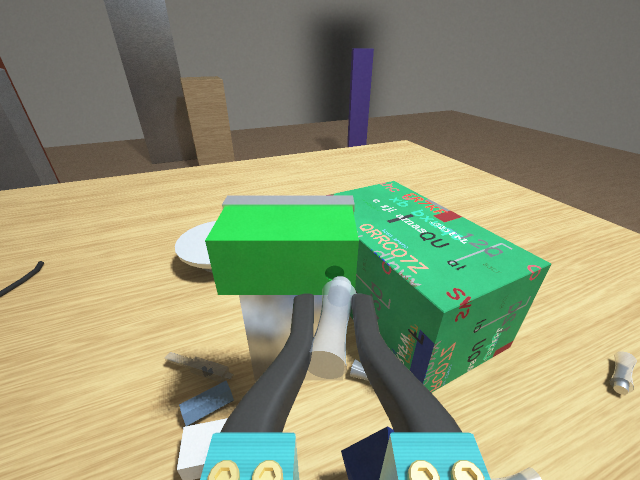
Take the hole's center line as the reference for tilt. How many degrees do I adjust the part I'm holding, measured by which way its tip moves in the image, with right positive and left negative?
-11.0°

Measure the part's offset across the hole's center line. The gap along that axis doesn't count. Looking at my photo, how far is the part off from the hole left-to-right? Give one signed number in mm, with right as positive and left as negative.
+2.5 mm

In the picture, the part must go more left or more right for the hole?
More left

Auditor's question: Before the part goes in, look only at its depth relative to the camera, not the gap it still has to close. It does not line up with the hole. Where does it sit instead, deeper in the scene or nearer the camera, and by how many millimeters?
Nearer the camera, 8.8 mm
